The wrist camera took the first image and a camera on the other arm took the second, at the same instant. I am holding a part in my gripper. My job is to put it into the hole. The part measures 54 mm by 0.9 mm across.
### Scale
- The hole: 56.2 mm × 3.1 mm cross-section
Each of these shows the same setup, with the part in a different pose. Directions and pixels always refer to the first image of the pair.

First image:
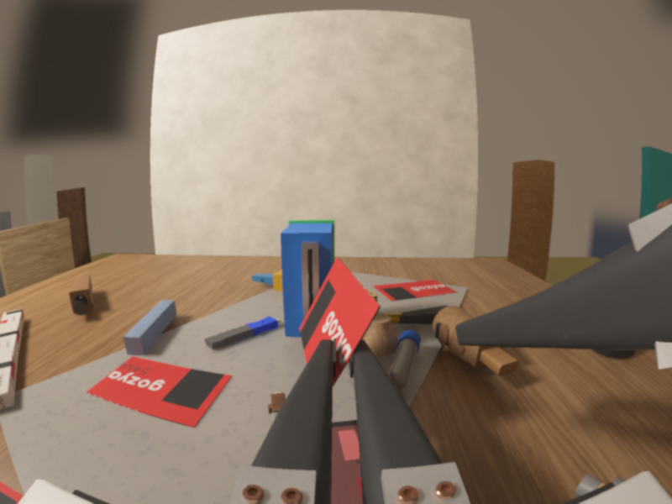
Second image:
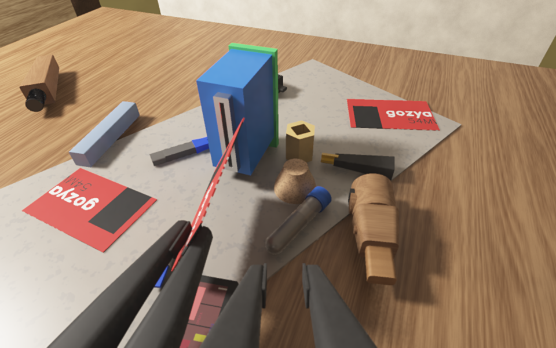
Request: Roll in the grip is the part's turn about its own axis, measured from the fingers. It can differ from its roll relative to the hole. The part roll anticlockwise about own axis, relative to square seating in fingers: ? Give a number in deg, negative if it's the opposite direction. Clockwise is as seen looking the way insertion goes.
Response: -28.2
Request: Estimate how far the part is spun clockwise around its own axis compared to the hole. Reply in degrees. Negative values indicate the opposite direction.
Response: 28.2
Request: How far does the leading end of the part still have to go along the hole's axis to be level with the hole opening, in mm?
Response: 7.2 mm

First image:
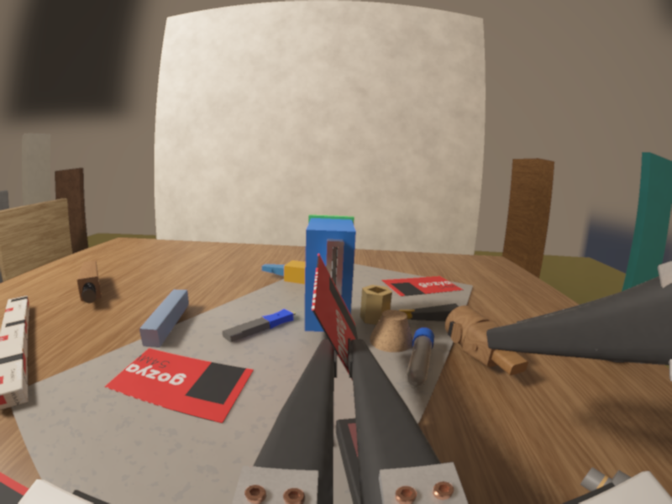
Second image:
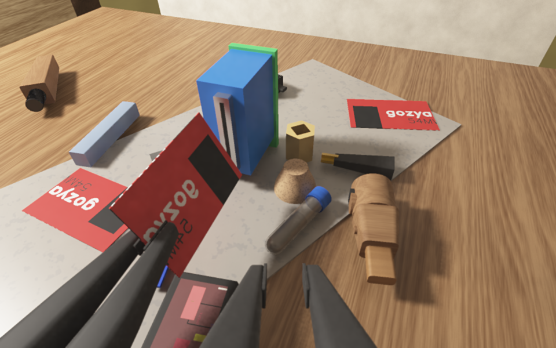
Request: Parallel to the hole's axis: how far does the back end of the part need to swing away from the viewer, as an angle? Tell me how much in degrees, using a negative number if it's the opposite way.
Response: 0.0
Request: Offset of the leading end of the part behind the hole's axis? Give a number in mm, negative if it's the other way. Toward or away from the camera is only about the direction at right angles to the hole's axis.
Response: -2.2
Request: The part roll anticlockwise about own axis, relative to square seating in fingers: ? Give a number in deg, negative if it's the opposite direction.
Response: 25.6
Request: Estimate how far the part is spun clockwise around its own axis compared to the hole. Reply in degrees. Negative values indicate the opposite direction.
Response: -28.1
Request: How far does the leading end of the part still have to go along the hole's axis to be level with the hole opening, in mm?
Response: 11.5 mm

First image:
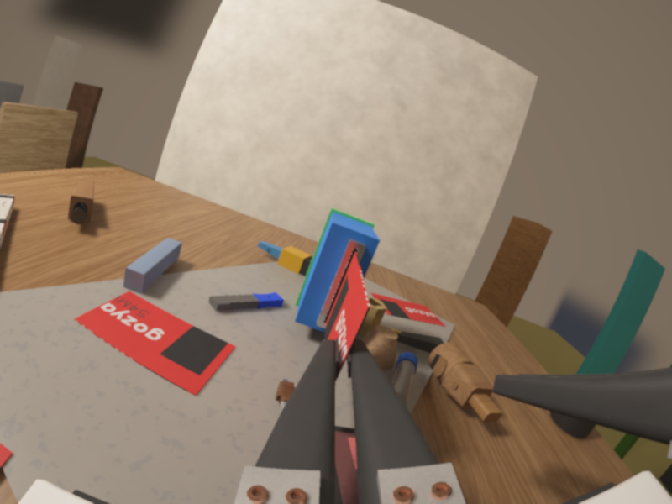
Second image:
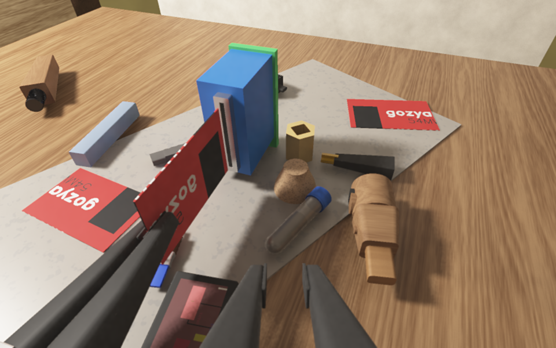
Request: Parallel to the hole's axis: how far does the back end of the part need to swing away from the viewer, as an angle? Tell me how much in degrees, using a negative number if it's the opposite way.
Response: 0.0
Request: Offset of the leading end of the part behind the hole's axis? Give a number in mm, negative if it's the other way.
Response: -0.2
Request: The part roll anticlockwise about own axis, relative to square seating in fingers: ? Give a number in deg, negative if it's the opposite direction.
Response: -20.8
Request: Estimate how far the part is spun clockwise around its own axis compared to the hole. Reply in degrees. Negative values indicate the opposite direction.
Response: 0.0
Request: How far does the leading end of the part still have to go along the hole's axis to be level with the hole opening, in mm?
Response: 5.0 mm

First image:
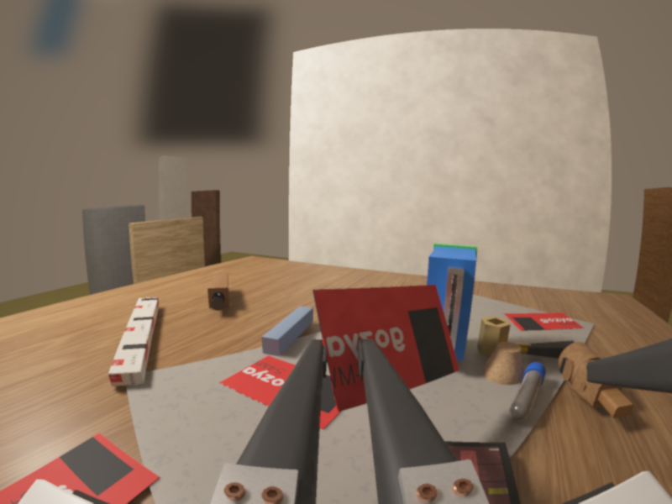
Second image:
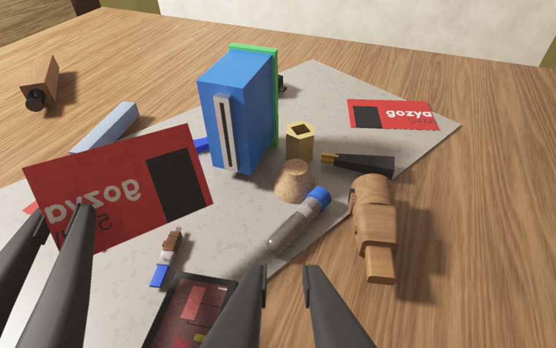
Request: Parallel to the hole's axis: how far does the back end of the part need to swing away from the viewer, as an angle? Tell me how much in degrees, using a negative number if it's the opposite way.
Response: 5.4
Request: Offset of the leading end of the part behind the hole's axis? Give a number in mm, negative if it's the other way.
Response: -3.4
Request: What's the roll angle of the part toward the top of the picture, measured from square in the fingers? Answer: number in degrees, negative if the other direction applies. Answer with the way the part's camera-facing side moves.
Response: 21.1
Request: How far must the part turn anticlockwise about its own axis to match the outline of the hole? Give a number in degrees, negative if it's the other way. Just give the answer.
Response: -30.5
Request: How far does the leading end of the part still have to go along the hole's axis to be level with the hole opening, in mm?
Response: 34.6 mm

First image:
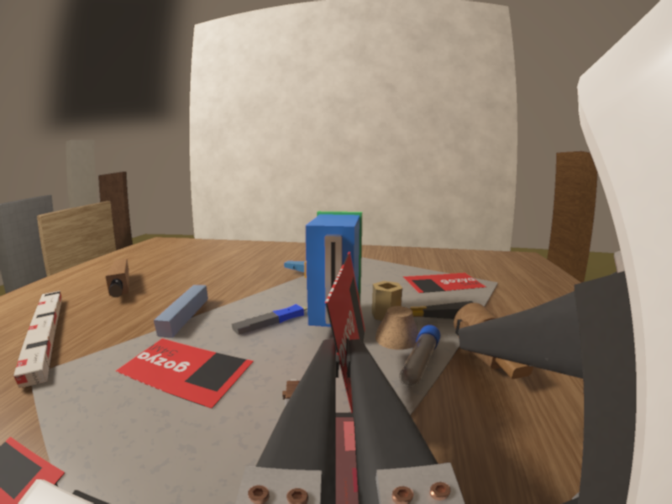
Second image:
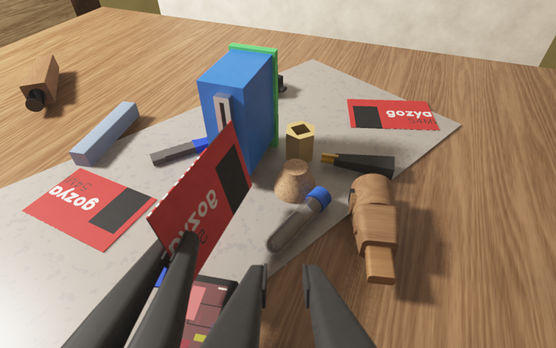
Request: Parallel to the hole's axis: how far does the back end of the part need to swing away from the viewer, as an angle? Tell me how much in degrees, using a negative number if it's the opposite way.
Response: 1.3
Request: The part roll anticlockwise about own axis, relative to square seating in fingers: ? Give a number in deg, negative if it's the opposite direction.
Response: 11.7
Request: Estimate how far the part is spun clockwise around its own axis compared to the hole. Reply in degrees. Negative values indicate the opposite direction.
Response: -11.9
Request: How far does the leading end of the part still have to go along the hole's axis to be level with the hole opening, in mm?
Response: 12.0 mm
